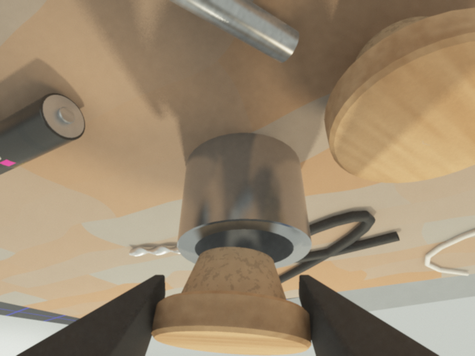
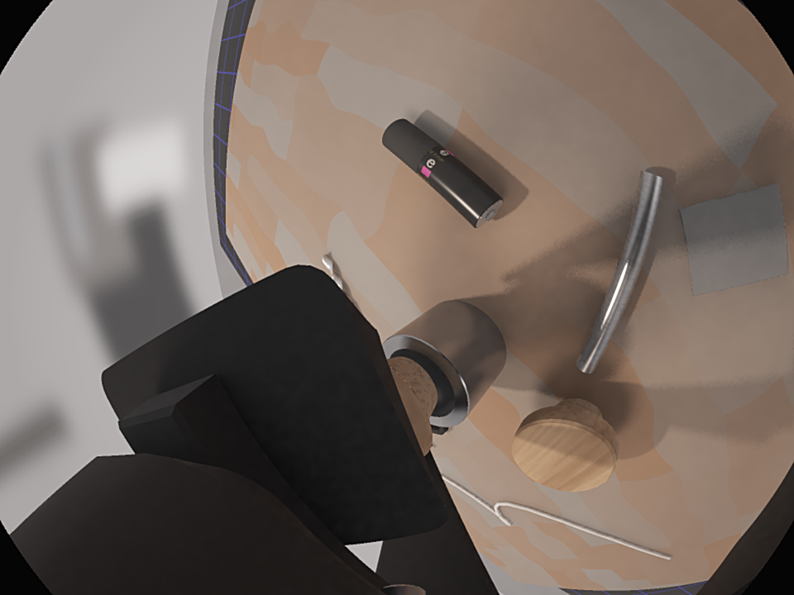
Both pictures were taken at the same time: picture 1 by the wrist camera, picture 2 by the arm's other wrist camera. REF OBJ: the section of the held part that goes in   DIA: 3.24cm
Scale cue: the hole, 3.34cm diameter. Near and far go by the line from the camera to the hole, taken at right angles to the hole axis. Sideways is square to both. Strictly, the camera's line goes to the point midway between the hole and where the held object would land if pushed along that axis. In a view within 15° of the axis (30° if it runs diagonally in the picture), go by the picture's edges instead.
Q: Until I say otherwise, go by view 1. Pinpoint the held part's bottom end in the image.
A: [236, 261]

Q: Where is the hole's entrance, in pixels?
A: [244, 250]

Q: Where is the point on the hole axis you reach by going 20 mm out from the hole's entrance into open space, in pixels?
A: [244, 313]

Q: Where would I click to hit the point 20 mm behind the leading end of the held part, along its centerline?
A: [231, 327]

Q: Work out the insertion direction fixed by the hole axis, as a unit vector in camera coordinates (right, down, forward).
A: [0.00, -0.82, 0.57]

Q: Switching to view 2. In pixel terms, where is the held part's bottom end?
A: [411, 385]

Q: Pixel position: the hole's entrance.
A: [419, 384]

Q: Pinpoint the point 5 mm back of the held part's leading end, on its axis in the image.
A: [402, 391]

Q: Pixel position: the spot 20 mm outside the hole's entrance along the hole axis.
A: [384, 415]

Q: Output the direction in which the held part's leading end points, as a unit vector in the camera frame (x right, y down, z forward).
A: [0.68, -0.32, 0.66]

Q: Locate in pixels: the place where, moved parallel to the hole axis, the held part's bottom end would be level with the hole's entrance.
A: [417, 379]

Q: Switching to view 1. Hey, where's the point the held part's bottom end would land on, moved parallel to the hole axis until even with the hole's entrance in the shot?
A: [236, 250]

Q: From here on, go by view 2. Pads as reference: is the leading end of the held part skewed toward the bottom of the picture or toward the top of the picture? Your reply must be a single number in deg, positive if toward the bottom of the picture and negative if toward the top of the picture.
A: 3
